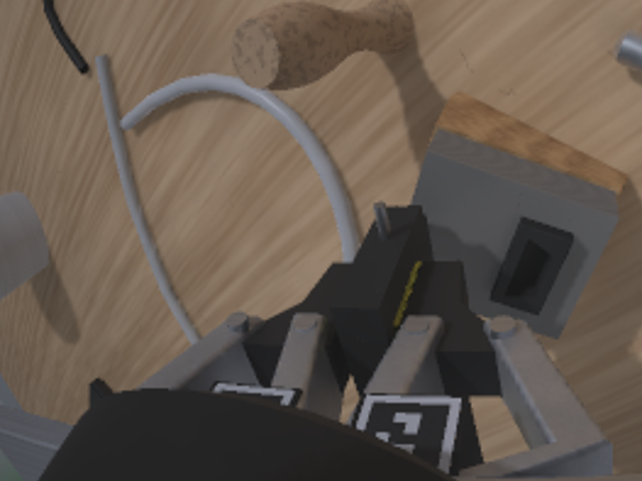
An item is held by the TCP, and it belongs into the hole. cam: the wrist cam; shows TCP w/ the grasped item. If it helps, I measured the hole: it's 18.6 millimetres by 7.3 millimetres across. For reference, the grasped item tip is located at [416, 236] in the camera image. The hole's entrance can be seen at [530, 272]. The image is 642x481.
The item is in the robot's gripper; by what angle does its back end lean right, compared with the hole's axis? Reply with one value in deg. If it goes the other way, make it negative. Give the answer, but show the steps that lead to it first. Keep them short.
Tip at [416, 236]
30 mm back along its center line: [386, 315]
If it were straight, that would be at [386, 315]
The difference has a component of 0.0 px right
At about 4.94 px/mm, that's 0.0 / 4.94 = 0.0 mm
Its back end leans asin(0.0 / 30) = 0° that way
Answer: 0

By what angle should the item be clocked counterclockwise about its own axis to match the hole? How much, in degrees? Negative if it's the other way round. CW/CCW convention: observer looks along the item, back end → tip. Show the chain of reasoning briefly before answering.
Across its tip, its midline runs from [403, 237] to [429, 236]
Matched to the hole, that would run from [403, 232] to [429, 241]
So it's rolled about 24° counterclockwise
Answer: -24

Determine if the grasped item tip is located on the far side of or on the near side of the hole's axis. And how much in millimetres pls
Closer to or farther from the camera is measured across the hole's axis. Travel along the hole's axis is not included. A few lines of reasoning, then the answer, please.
Tip at [416, 236], hole at [530, 272]
Gap along the axis ≈ 0.6 mm
Pushed straight in, it lands at [417, 235]
Its miss has a component of 9.2 px to the near side
Scale that way ≈ 3.4 px/mm
Offset = 9.2 / 3.4 = 2.7 mm
Answer: near side, 2.7 mm

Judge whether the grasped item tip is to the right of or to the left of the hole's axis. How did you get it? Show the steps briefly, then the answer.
Tip at [416, 236], hole at [530, 272]
Gap along the axis ≈ 0.6 mm
Pushed straight in, it lands at [417, 235]
Its miss has a component of 118.9 px left
Scale that way ≈ 4.14 px/mm
Offset = 118.9 / 4.14 = 28.7 mm
Answer: left

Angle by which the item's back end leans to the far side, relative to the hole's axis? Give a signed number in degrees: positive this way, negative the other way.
0
